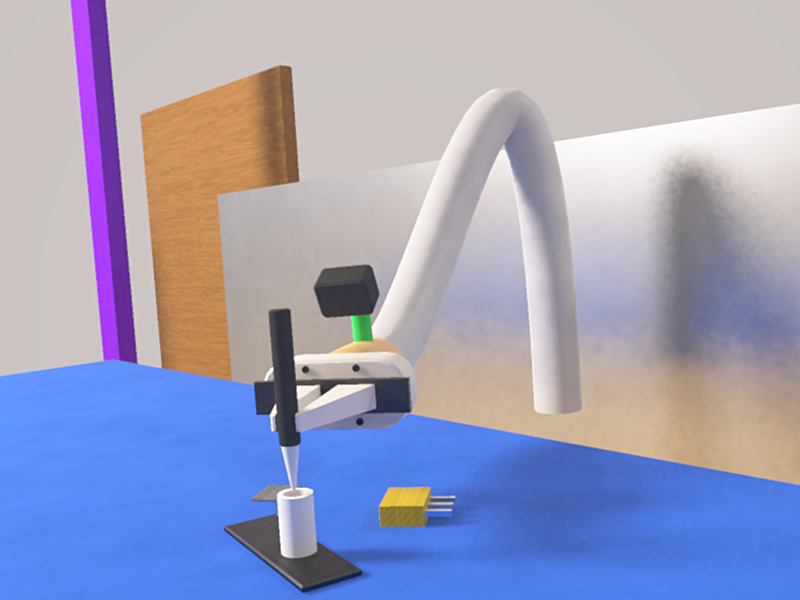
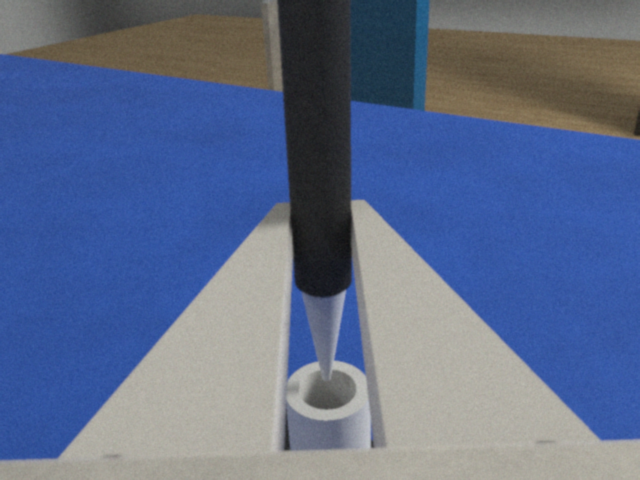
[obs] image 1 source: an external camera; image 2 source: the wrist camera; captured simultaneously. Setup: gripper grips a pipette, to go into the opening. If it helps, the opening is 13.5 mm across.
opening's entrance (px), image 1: (295, 493)
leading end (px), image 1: (293, 491)
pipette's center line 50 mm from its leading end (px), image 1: (286, 402)
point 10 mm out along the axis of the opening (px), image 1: (293, 475)
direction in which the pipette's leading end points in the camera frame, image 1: [0.07, 0.99, 0.08]
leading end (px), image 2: (326, 378)
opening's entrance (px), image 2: (327, 388)
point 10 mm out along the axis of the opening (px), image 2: (326, 354)
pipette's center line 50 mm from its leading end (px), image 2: (319, 180)
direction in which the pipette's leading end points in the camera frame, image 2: [0.03, 0.87, 0.48]
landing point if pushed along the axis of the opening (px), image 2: (326, 383)
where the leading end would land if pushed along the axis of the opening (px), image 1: (294, 494)
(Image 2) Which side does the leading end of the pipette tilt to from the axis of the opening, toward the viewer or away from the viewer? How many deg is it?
away, 0.3 degrees
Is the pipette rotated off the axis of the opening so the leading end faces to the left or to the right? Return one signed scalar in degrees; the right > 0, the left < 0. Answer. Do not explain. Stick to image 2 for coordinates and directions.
-0.6
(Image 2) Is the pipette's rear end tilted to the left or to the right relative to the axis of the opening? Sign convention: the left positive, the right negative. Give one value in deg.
-0.6
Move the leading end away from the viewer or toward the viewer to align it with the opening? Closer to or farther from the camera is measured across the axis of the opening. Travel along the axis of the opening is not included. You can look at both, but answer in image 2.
toward
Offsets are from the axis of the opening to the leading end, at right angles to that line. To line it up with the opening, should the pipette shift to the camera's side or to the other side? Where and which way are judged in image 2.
the camera's side
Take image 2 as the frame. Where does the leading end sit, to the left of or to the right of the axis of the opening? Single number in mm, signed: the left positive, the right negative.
0.1
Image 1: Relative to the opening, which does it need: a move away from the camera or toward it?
away
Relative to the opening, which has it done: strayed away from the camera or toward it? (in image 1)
toward
